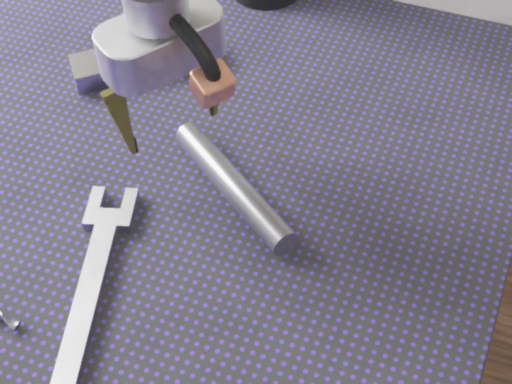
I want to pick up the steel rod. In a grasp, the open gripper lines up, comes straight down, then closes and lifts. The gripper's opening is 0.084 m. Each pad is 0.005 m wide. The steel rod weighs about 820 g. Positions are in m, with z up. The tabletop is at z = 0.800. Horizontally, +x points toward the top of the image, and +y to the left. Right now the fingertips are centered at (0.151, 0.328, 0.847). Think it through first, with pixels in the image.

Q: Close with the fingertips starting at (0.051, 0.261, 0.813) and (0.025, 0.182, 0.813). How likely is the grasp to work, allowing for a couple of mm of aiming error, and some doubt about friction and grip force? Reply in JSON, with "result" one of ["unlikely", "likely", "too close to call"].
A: Open fingertips: (242, 232) and (330, 253)
Their height above the table: 0.013 m
Way in: clear.
The fingers overlap it by 0.014 m from their tips.
They meet a corner or a slope.
That's too steep for friction to hold.
Answer: {"result": "unlikely"}
